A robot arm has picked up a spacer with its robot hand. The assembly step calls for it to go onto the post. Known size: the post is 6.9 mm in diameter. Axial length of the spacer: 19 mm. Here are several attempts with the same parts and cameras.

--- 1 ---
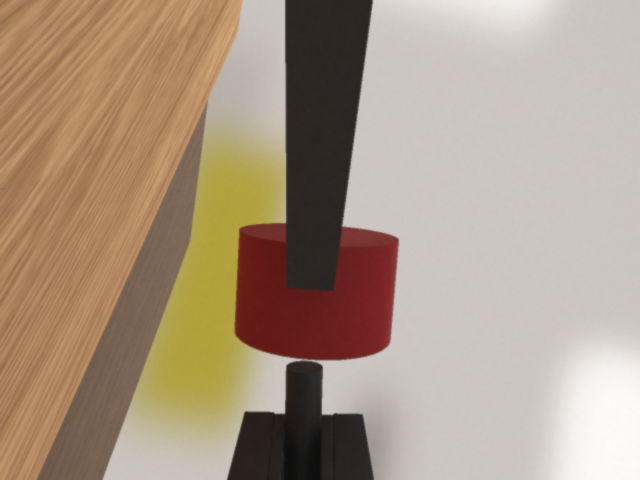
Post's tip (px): [304, 366]
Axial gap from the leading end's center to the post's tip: 6.8 mm

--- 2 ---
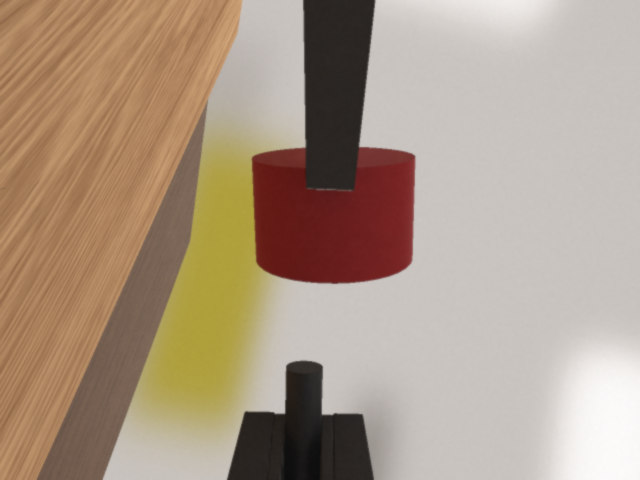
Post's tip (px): [304, 366]
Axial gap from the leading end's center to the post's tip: 20.6 mm

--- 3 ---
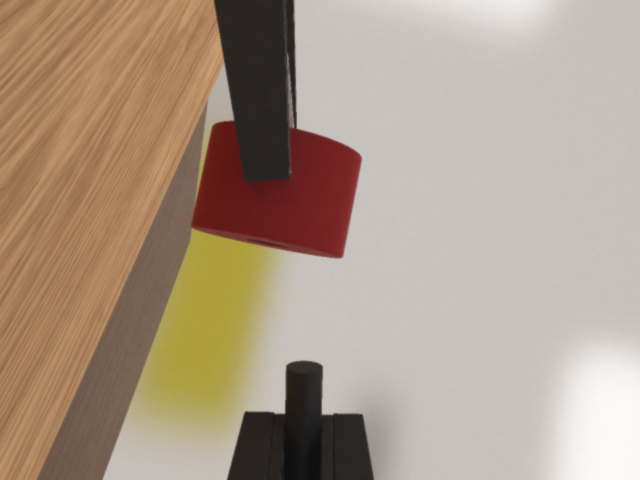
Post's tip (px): [304, 366]
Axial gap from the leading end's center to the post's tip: 22.9 mm

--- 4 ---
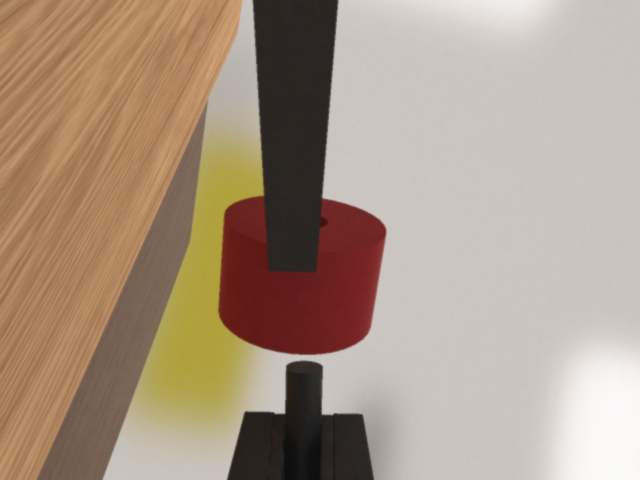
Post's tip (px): [304, 366]
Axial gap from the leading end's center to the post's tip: 9.9 mm

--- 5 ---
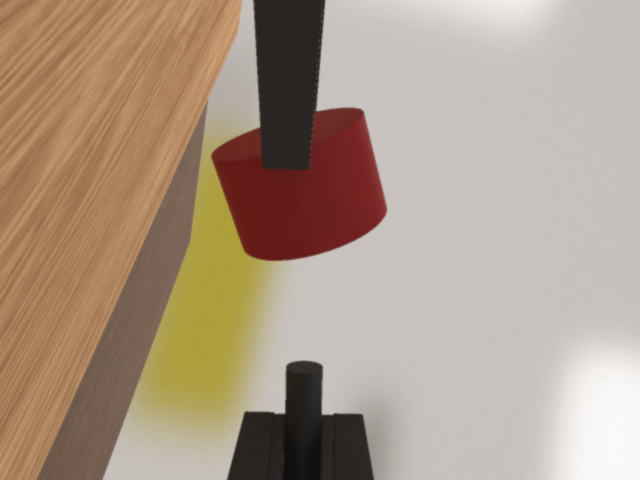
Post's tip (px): [304, 366]
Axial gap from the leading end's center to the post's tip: 25.8 mm

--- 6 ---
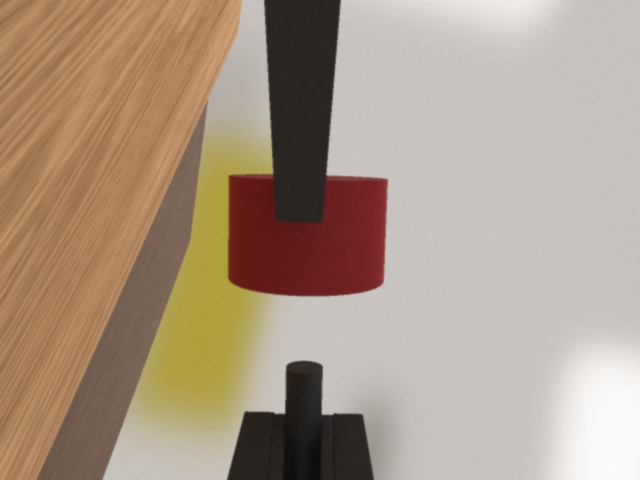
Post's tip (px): [304, 366]
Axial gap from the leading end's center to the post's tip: 16.6 mm

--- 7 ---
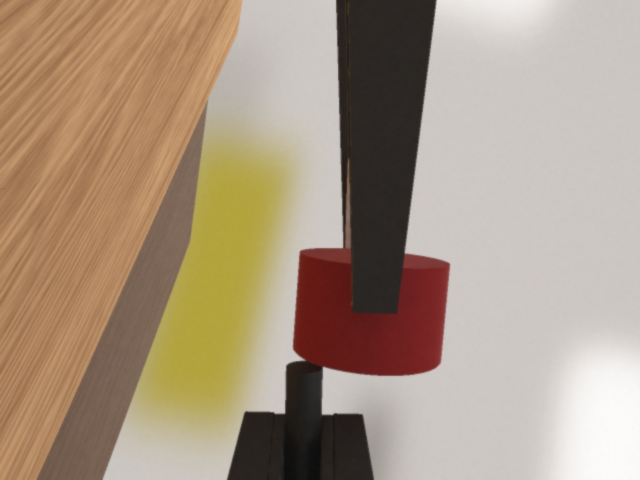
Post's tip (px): [304, 366]
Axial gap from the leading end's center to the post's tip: 1.8 mm

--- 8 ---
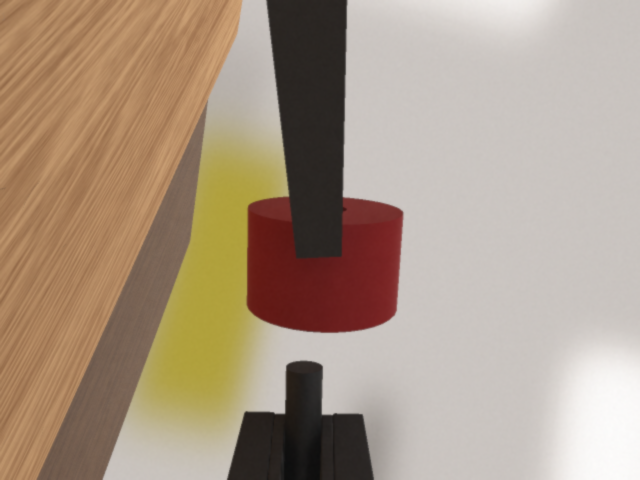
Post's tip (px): [304, 366]
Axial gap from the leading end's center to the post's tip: 11.0 mm
